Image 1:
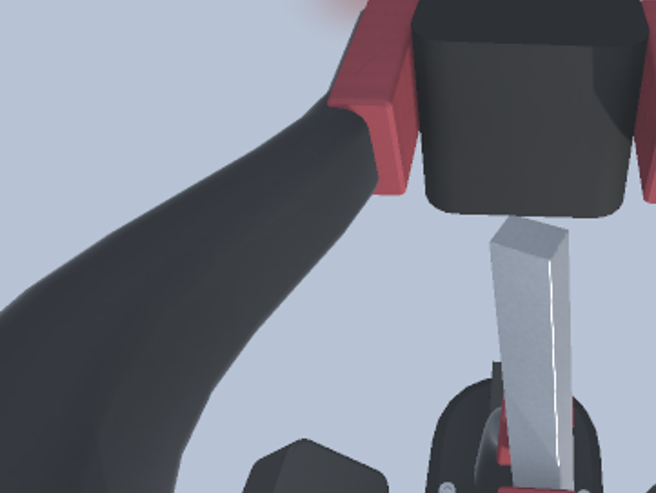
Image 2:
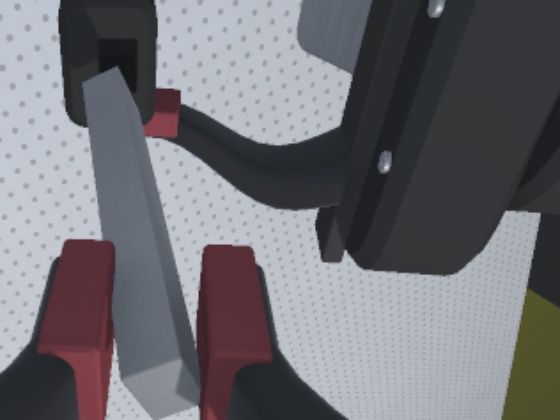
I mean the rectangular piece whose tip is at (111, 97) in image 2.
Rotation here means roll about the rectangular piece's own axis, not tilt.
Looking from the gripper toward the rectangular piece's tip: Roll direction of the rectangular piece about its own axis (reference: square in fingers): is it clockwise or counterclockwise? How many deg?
Counterclockwise, 24°
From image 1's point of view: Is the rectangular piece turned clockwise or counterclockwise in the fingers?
Clockwise
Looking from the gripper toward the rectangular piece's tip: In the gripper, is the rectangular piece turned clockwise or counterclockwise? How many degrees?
Counterclockwise, 24°
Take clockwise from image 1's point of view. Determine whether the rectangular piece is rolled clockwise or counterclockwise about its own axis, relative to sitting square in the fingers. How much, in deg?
Clockwise, 24°
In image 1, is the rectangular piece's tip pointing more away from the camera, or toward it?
Toward
